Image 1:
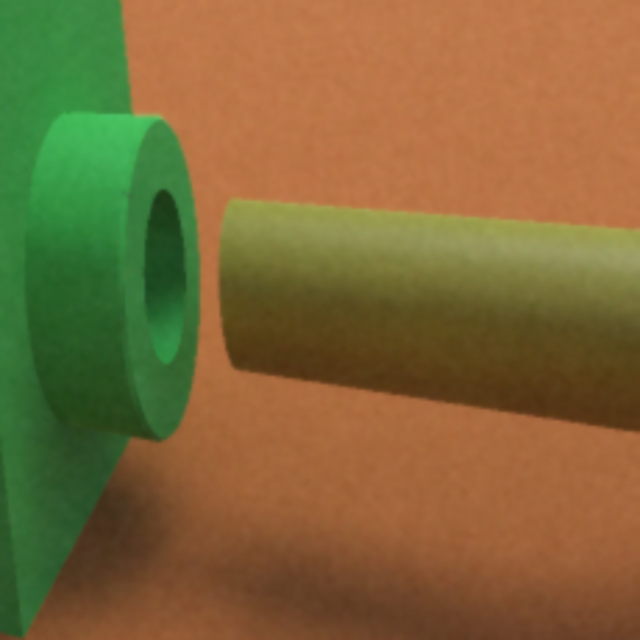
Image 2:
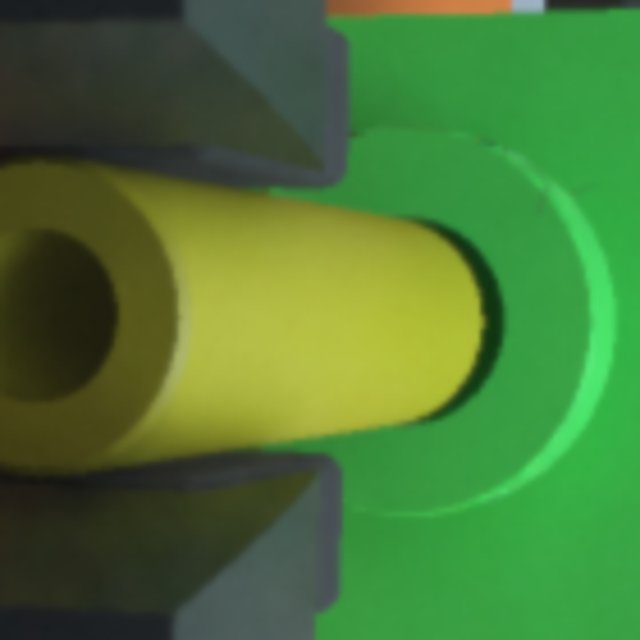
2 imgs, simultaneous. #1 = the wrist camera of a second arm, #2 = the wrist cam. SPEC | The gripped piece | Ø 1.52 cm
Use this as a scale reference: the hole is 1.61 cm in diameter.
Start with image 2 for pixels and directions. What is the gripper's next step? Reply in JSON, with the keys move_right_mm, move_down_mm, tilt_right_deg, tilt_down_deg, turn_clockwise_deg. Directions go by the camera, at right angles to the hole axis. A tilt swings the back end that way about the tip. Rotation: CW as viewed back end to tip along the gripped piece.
{"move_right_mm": 0.1, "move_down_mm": 0.0, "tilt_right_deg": 0, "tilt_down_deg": 0, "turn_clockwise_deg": 0}
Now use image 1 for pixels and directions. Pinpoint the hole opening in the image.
(165, 274)
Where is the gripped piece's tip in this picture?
(236, 283)
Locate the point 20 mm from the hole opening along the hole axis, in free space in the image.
(427, 305)
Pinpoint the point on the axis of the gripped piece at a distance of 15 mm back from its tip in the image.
(440, 307)
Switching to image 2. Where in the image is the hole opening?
(401, 320)
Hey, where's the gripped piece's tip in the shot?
(380, 321)
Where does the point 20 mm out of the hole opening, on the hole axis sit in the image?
(325, 319)
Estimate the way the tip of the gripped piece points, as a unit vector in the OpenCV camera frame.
[0.27, -0.01, 0.96]
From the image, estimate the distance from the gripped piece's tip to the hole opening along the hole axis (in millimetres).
5.8
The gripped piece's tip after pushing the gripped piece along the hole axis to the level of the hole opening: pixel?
(400, 321)
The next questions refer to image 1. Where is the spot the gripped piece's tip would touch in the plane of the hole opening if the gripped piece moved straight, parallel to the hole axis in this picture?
(166, 275)
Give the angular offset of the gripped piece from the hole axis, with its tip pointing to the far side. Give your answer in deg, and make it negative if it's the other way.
0
